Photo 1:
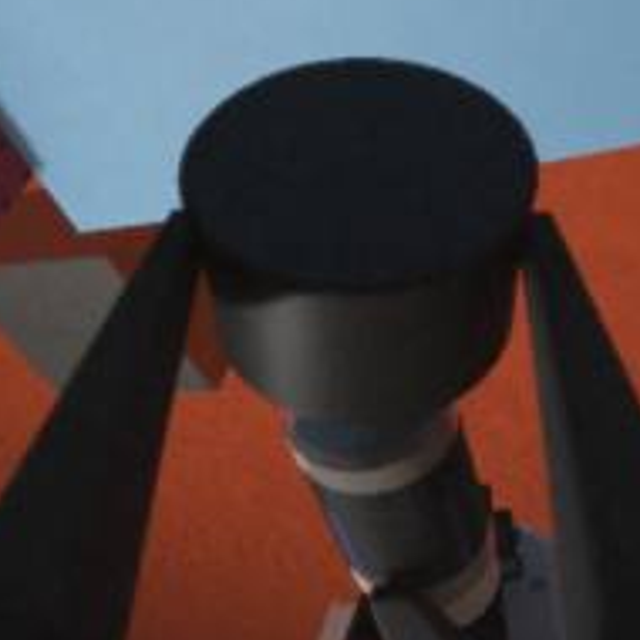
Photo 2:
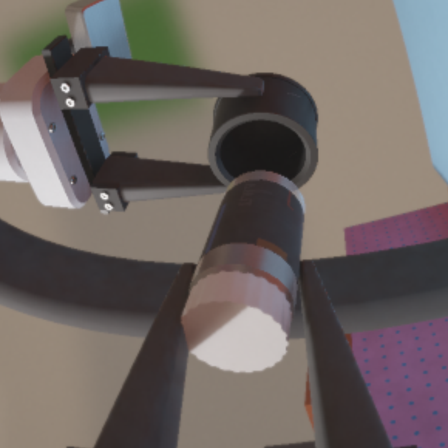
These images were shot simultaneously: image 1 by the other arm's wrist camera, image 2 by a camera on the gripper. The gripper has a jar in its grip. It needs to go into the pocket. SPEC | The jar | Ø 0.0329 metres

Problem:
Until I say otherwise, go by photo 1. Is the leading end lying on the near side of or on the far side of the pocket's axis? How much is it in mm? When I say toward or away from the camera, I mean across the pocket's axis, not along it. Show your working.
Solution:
Photo 1: leading end at (364, 396), pocket at (363, 305)
Photo 2: leading end at (264, 204), pocket at (262, 158)
Let g be the gap along the axis, d the offset away from photo 1's camera, and s the offset to the right in photo 1
s ≈ -0.6 mm
In photo 1 it looks 17.4 mm out along the axis: 0.66 g - 0.75 d = 17.4
In photo 2 it looks 1.9 mm across the axis (right is positive): 1.0 d - 0.06 s = 1.9
Solving: g = 28.5 mm, d = 1.9 mm
So: Far side, 1.9 mm
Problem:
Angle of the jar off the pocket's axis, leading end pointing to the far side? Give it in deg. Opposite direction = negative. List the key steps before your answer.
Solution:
Leading end at (364, 396)
50 mm back along its center line: (416, 535)
If it were straight, that would be at (370, 523)
The difference has a component of 16.3 px to the near side
At about 3.79 px/mm, that's 16.3 / 3.79 = 4.3 mm
Its rear end leans asin(4.3 / 50) = 5° that way, so its leading end points to the far side
So: 5
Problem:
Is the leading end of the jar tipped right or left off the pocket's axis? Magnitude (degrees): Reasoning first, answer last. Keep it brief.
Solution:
Leading end at (364, 396)
50 mm back along its center line: (416, 535)
If it were straight, that would be at (370, 523)
The difference has a component of 45.0 px right
At about 4.51 px/mm, that's 45.0 / 4.51 = 10.0 mm
Its rear end leans asin(10.0 / 50) = 12° that way, so its leading end points left
So: Left, 12 degrees
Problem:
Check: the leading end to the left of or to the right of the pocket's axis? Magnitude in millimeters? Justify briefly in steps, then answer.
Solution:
Leading end at (364, 396), pocket at (363, 305)
Gap along the axis ≈ 28.4 mm
Pushed straight in, it lands at (359, 297)
Its miss has a component of 3.7 px left
Scale that way ≈ 6.01 px/mm
Offset = 3.7 / 6.01 = 0.6 mm
So: Left, 0.6 mm
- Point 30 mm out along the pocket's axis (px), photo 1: (368, 409)
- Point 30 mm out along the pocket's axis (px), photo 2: (259, 205)
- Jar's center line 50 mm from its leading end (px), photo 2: (244, 290)
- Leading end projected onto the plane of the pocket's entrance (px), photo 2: (266, 159)
